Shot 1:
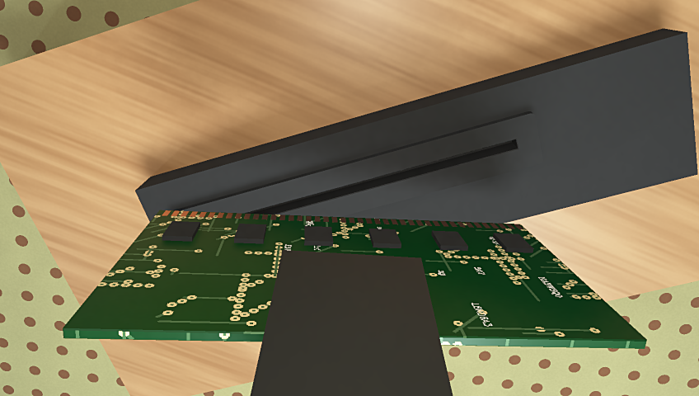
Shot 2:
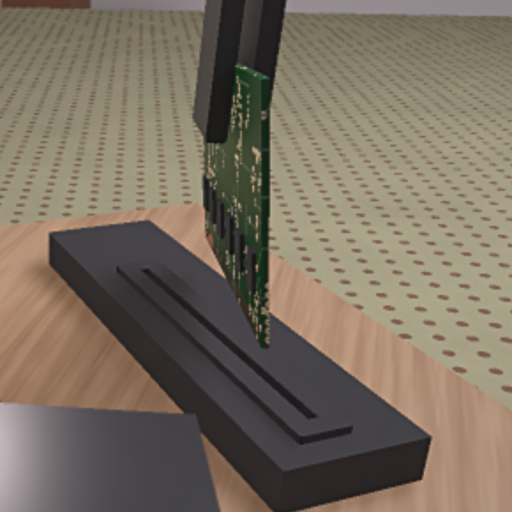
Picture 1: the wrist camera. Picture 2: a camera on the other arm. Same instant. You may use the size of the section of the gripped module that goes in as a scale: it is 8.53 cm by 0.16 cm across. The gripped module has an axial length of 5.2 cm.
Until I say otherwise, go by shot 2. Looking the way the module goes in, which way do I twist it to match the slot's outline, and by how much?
Counterclockwise, 21°
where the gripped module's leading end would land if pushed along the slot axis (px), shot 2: [226, 332]
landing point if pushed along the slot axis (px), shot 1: [347, 198]
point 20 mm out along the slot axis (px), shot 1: [347, 221]
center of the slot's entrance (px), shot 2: [215, 331]
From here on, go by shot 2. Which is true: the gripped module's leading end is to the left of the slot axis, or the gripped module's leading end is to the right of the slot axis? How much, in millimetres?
3 mm right
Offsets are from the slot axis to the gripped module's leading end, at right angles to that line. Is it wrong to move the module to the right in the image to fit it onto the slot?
Yes
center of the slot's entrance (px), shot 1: [350, 189]
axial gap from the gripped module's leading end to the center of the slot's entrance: 14 mm
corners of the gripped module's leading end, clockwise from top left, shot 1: [168, 210], [512, 223], [511, 229], [169, 216]
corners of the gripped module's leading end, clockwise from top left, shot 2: [206, 238], [211, 238], [267, 345], [259, 345]
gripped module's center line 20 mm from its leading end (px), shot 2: [230, 202]
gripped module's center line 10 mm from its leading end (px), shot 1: [348, 235]
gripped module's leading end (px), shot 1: [345, 220]
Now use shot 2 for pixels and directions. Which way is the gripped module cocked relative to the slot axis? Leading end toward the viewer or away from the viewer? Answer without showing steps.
toward
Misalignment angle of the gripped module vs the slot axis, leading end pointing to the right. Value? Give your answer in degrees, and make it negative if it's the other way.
6
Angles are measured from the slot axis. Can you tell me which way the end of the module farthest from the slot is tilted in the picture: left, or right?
Left
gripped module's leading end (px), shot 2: [231, 282]
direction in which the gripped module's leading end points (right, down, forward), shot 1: [-0.07, -0.29, 0.95]
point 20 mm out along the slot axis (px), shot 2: [222, 257]
